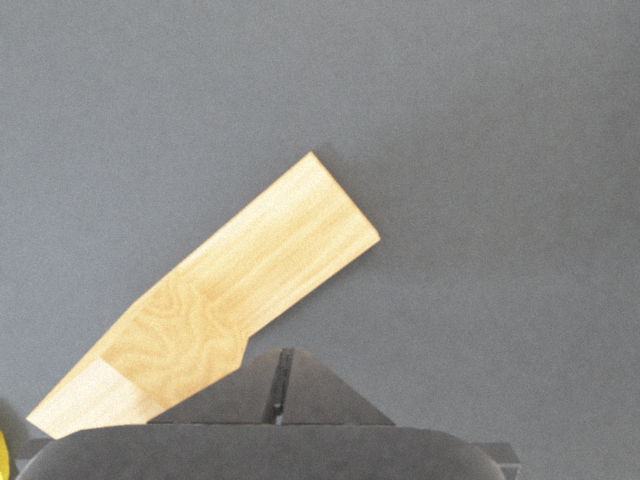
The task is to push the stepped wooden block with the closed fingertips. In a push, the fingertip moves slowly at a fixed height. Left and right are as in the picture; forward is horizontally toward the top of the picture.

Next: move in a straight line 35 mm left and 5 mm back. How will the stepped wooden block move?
It slides, and turns clockwise by about 30° (seen from above).

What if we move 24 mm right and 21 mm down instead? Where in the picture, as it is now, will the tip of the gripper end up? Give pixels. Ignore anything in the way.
(352, 319)

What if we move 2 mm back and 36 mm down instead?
(295, 303)

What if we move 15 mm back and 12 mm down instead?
(292, 364)
